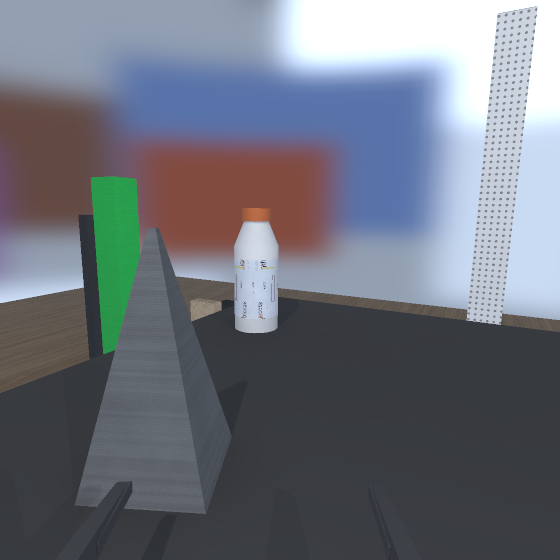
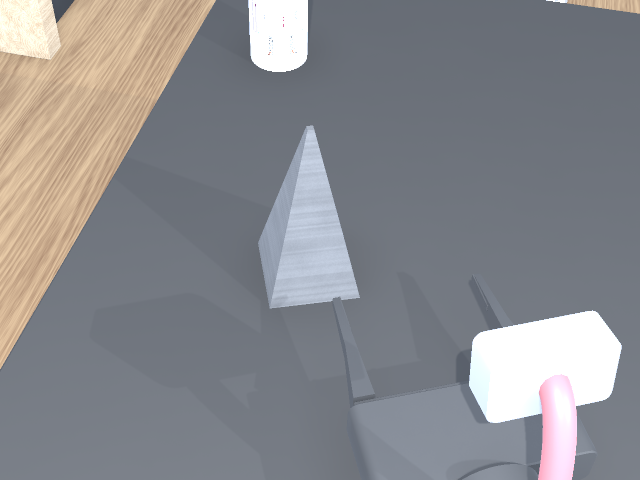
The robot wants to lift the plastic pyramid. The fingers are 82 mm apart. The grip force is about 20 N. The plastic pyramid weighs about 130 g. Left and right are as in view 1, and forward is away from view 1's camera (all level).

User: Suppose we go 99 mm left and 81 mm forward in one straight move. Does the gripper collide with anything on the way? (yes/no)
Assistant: yes
